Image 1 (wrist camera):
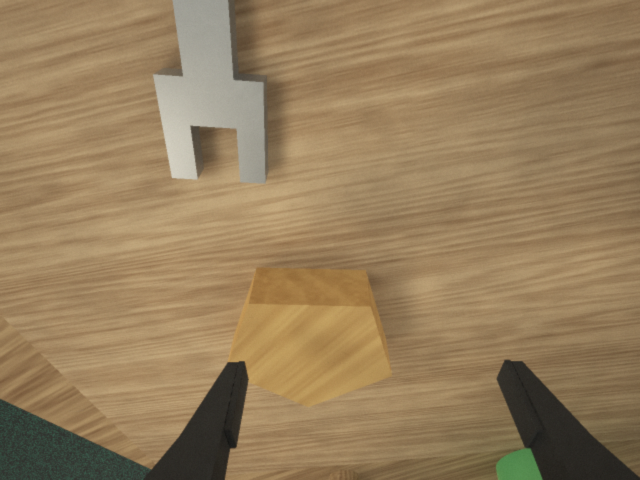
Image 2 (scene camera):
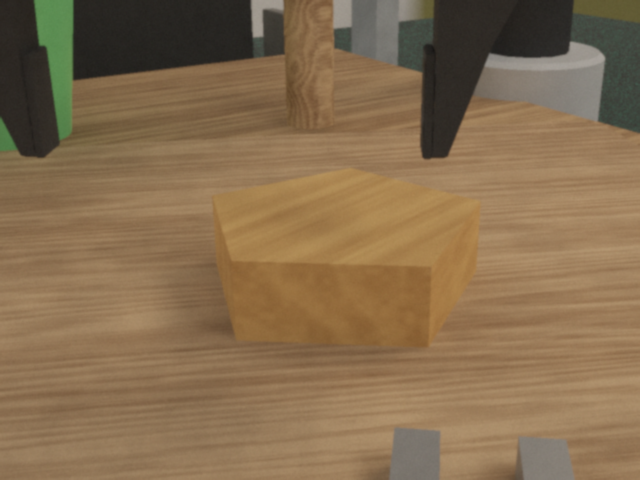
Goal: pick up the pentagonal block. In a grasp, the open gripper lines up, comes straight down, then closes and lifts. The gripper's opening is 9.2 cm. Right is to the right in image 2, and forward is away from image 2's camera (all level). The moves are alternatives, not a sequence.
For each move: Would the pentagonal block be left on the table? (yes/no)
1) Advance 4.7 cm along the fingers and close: yes
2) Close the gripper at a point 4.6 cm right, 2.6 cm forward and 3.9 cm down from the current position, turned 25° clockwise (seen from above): yes
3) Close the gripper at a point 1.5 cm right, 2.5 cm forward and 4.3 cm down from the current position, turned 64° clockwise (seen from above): no
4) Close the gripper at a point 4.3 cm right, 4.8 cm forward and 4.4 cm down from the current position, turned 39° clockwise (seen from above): no
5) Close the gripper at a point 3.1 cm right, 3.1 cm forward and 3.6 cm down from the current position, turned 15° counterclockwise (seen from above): no
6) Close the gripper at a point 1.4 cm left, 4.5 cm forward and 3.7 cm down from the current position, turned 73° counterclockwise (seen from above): yes
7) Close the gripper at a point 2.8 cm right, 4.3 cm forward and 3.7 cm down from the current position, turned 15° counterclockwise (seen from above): no
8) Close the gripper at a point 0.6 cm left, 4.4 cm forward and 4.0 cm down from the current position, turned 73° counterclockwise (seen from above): yes
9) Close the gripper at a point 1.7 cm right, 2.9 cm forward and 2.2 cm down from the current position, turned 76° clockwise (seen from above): yes
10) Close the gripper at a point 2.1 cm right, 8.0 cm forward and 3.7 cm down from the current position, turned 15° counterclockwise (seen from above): yes
